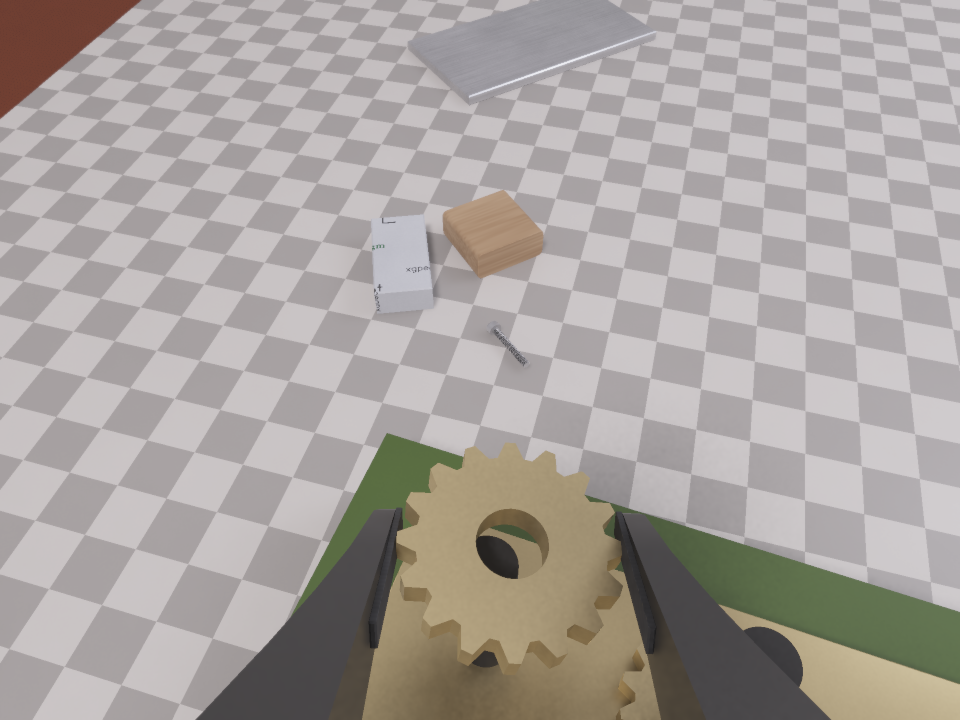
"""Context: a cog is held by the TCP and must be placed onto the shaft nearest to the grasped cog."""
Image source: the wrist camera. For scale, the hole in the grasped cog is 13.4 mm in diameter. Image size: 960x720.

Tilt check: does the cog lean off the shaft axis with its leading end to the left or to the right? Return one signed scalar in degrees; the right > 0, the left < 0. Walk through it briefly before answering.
Leading end at [507, 557]
10 mm back along its center line: [514, 536]
If it were straight, that would be at [508, 534]
The difference has a component of 6.6 px to the right
At about 5.64 px/mm, that's 6.6 / 5.64 = 1.2 mm
Its back end leans asin(1.2 / 10) = 7° that way, so its leading end points to the left
So: -7
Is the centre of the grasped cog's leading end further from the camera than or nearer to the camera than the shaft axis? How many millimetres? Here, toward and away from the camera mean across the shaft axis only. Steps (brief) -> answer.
Leading end at [507, 557], shaft at [486, 565]
Gap along the axis ≈ 6.9 mm
Pushed straight on, it lands at [506, 572]
Its miss has a component of 5.9 px nearer to the camera
Scale that way ≈ 4.89 px/mm
Offset = 5.9 / 4.89 = 1.2 mm
So: 1.2 mm nearer
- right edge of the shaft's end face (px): [518, 566]
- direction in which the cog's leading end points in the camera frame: [-0.11, 0.60, 0.79]
